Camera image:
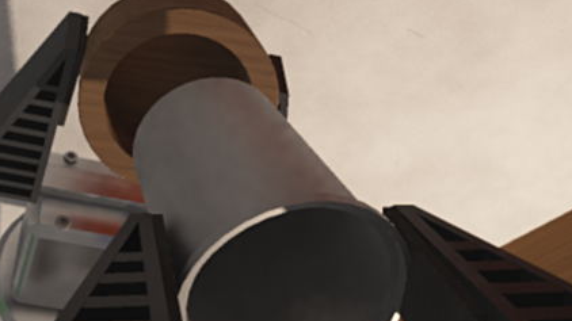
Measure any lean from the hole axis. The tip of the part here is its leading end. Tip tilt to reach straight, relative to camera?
6° away from the camera.
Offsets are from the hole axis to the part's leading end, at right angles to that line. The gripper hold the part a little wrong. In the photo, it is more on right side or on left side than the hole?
Right side
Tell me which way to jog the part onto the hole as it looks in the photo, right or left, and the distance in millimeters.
Left, 3.6 millimeters
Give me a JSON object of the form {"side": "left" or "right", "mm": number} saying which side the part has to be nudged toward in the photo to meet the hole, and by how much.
{"side": "left", "mm": 3.6}
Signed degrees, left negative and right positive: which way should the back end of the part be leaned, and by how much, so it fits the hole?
-6°
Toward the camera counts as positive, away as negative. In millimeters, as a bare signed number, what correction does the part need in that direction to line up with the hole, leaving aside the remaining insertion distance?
3.3
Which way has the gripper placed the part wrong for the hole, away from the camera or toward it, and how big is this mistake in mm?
Away from the camera, 3.3 mm.
